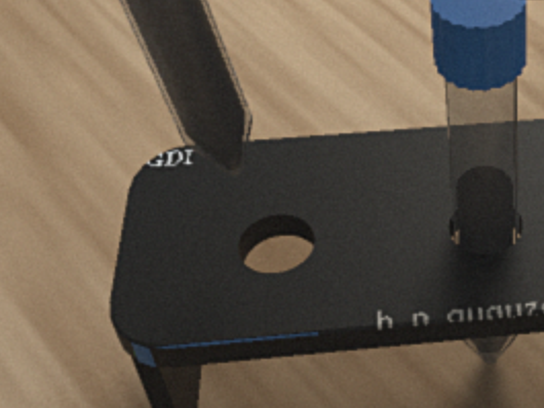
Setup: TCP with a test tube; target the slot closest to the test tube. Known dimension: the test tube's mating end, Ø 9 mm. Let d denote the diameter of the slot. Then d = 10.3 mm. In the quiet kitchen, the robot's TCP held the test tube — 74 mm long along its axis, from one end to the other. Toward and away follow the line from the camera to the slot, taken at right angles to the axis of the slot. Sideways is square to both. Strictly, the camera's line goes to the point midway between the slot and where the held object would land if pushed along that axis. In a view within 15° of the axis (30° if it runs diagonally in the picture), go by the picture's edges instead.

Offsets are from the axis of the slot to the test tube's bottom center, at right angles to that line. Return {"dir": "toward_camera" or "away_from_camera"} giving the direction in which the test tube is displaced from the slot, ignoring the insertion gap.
{"dir": "away_from_camera"}
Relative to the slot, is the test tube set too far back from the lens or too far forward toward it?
Too far back from the lens, 3.6 mm.
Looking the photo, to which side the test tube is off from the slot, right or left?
Left
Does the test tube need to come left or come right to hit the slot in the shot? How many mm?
Right, 3.0 mm
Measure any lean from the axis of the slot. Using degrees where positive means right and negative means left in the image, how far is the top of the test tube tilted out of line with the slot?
-6°
